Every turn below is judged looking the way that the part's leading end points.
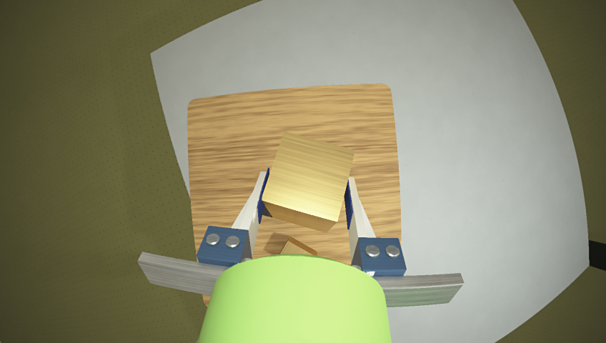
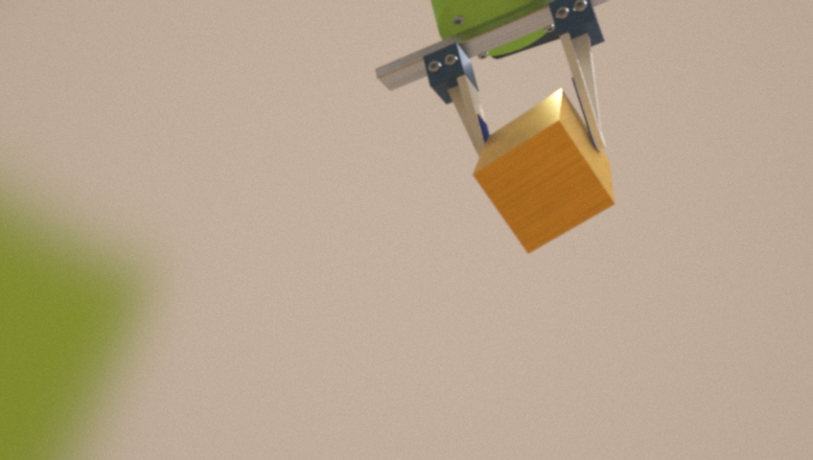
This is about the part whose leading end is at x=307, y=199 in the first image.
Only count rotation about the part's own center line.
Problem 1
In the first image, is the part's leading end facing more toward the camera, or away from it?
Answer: away
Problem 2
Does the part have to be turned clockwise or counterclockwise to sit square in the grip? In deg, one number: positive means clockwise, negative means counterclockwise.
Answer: -12
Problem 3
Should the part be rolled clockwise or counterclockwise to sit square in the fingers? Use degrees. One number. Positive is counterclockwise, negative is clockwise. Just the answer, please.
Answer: +12
